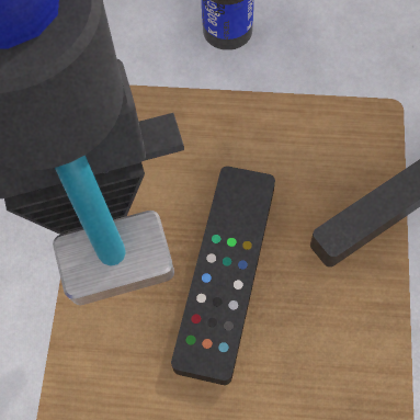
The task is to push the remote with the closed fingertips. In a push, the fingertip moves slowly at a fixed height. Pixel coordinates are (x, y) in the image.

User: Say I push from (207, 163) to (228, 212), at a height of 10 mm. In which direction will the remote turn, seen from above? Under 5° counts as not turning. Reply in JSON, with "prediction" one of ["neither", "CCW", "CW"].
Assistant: {"prediction": "CW"}
